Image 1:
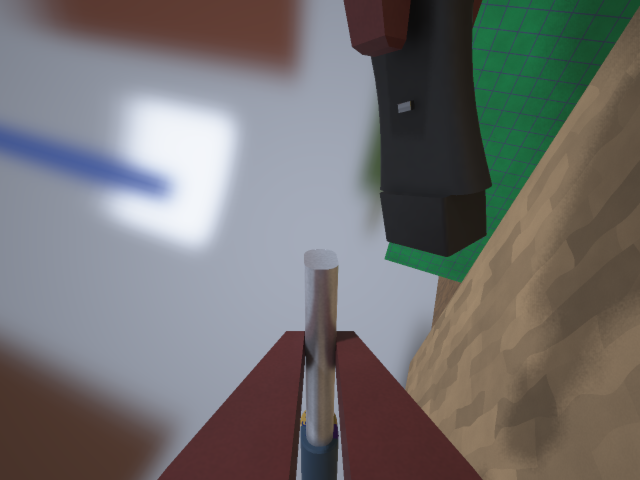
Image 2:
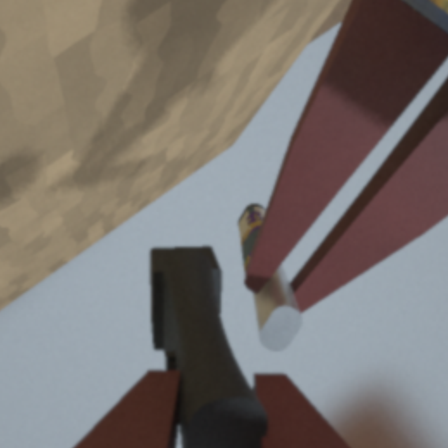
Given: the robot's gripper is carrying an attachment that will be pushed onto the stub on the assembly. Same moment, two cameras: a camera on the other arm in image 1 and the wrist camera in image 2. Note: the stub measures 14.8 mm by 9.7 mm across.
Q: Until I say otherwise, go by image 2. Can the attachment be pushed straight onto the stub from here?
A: Not yet. Tilt the attachment's rear end 9.7 degrees to the left and 7.8 degrees toward the viewer, pivoting on its leading end. Roll it 28.8 degrees clockwise, as seen from its rear end. Shift the attachment 27.8 mm to the right and 17.3 mm away from the viewer. Then slide it straight on.
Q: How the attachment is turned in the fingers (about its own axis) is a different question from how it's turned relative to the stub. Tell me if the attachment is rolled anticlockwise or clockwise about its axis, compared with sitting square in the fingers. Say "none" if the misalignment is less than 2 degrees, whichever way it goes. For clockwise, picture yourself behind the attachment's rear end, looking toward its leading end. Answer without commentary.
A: none
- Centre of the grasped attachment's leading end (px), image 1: [433, 238]
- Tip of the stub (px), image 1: [320, 258]
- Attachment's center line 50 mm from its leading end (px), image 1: [415, 42]
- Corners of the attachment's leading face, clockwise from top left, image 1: [384, 241], [422, 223], [488, 235], [448, 258]
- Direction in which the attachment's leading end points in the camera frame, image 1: [0.21, 0.92, 0.33]
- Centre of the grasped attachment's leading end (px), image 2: [181, 283]
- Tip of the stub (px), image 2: [280, 329]
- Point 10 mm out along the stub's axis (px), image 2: [284, 344]
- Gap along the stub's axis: 5.6 mm
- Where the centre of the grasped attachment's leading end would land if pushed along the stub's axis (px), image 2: [182, 276]
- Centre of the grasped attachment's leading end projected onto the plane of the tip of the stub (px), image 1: [430, 256]
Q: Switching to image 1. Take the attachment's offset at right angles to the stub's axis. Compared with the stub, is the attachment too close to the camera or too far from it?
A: Too far
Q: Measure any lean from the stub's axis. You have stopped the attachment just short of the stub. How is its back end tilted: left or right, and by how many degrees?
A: Left, 12.2°
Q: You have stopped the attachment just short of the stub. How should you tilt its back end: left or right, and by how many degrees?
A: Right, 12.2°
